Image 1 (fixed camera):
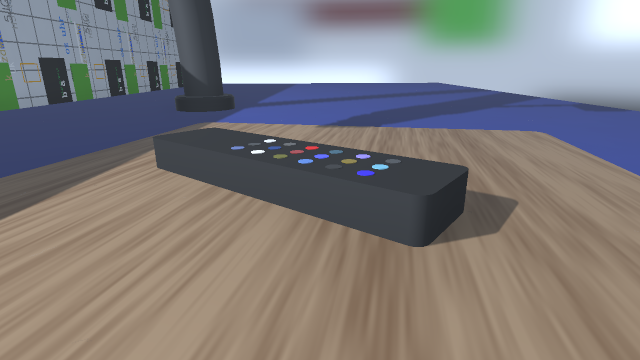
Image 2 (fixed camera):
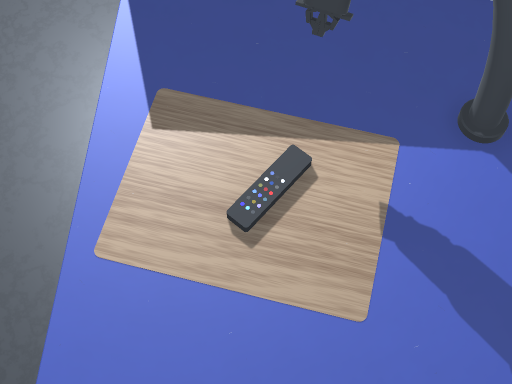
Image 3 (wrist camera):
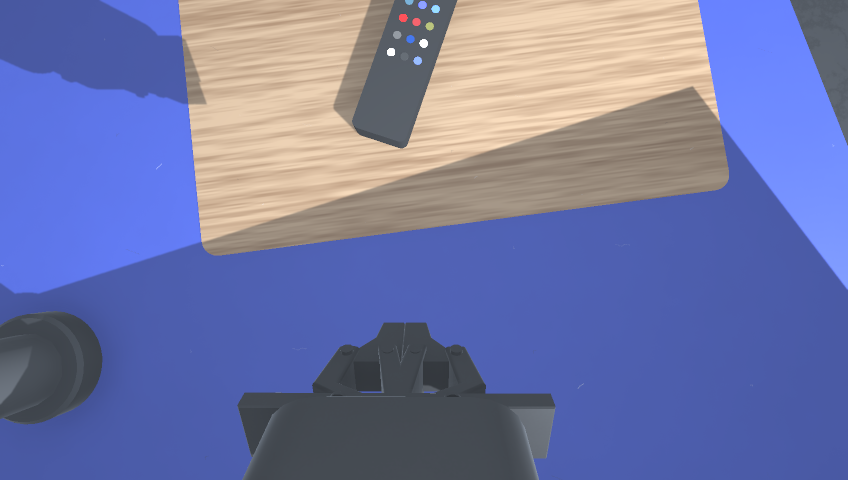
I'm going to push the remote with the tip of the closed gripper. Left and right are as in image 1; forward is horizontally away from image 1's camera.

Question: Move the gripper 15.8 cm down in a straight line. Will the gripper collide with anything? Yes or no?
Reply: No
